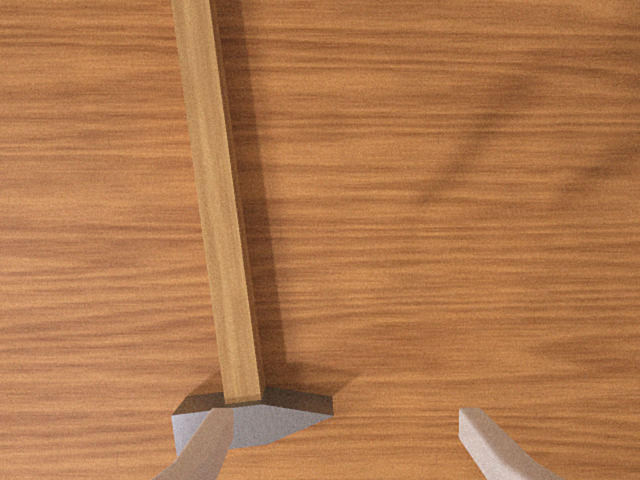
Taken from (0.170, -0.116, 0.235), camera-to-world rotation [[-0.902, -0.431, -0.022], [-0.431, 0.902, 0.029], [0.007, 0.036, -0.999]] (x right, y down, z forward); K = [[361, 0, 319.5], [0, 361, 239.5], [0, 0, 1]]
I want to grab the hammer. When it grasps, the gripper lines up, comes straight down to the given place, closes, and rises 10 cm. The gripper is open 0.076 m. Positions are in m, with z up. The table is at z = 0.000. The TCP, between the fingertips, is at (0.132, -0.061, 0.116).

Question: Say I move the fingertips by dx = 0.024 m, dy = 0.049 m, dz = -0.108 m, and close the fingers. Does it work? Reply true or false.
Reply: true

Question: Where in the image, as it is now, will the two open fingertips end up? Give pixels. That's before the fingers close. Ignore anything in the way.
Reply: (207, 383) and (326, 383)

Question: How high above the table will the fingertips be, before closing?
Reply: 0.007 m
